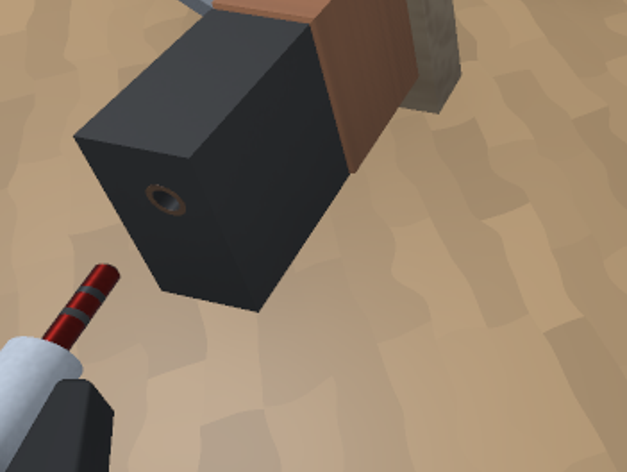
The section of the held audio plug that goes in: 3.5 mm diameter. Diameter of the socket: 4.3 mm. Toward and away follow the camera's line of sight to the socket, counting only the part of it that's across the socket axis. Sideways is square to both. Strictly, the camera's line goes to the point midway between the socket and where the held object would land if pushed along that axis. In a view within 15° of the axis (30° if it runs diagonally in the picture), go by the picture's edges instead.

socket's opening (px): (166, 200)
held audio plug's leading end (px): (109, 269)
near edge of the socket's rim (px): (171, 194)
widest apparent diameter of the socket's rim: 31 px
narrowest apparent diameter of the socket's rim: 15 px
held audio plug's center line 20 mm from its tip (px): (13, 403)
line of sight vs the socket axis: 61°
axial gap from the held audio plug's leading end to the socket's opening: 12.6 mm
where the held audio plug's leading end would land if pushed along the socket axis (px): (167, 203)
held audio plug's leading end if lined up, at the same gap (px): (107, 266)
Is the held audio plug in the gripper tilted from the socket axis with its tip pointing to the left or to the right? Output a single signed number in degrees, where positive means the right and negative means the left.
-5
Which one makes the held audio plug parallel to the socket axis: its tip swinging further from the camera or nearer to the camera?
nearer
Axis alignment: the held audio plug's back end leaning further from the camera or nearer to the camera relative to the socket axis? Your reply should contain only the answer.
nearer
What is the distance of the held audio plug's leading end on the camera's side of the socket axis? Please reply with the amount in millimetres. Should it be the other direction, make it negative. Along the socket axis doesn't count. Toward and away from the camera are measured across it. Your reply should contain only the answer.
-0.4
